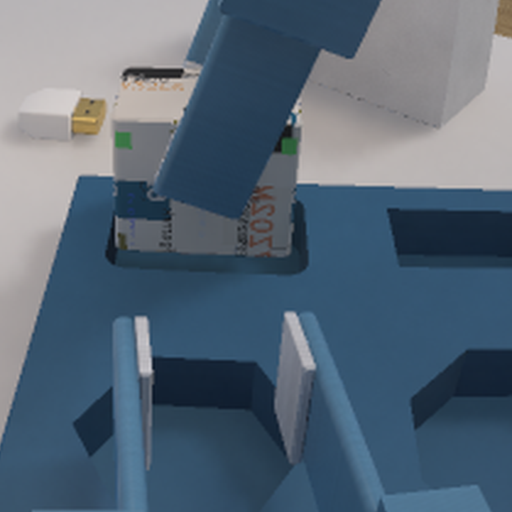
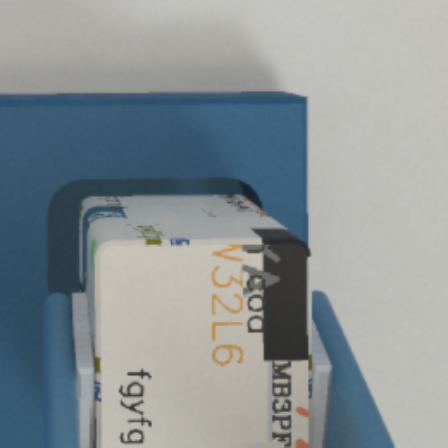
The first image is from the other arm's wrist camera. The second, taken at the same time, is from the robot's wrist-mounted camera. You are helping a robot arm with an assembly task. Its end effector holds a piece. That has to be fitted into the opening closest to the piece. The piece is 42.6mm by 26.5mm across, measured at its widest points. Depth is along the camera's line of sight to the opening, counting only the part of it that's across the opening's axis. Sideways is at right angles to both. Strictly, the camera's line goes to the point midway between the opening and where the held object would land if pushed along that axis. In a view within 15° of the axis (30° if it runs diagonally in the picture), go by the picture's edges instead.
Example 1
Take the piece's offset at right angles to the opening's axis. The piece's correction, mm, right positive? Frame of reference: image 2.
-1.6 mm
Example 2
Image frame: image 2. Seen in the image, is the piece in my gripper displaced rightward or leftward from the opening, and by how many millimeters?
Rightward, 1.6 mm
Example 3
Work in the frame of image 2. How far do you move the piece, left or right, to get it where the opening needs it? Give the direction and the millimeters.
1.6 mm left
